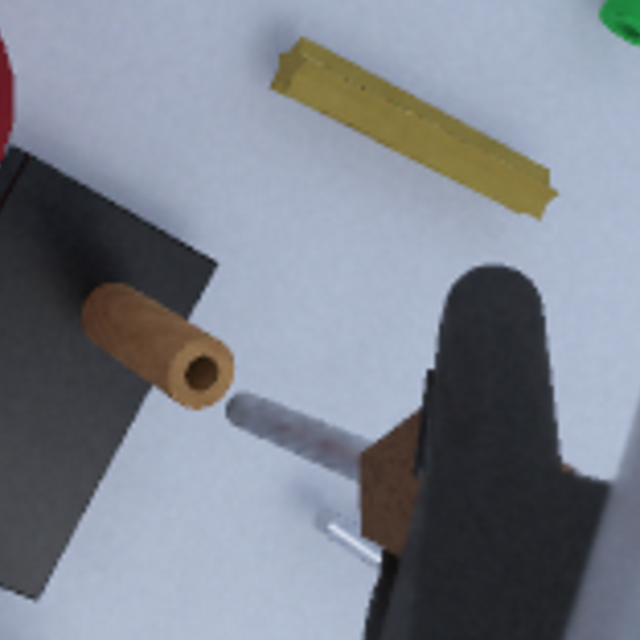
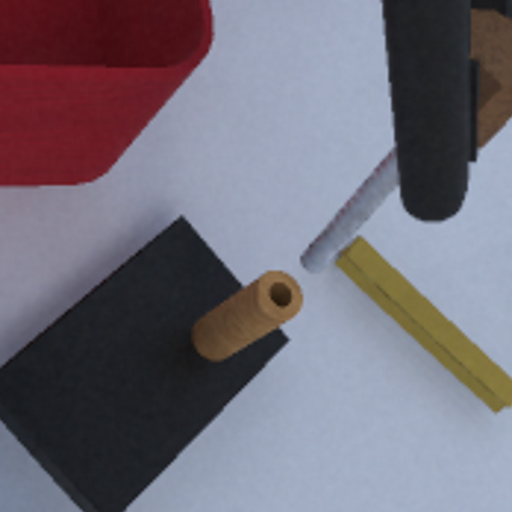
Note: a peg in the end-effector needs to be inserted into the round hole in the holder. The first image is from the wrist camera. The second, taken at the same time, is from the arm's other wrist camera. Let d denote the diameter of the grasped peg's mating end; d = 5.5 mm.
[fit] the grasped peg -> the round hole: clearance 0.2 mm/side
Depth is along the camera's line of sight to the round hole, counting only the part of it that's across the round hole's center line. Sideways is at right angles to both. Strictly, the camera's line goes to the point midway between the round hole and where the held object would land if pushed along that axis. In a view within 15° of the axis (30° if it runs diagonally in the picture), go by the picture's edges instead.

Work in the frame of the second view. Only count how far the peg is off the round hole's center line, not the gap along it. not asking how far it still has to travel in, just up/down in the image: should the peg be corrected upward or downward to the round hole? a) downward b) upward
a

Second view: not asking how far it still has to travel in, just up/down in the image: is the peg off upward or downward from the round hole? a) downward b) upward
b

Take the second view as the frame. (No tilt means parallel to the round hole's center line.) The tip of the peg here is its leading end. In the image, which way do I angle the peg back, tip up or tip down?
Tip up

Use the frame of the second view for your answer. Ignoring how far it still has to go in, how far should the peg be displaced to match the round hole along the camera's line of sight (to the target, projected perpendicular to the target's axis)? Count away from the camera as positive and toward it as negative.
+1.3 mm

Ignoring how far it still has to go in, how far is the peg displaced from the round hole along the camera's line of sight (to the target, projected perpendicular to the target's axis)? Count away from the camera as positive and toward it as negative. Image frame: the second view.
-1.3 mm
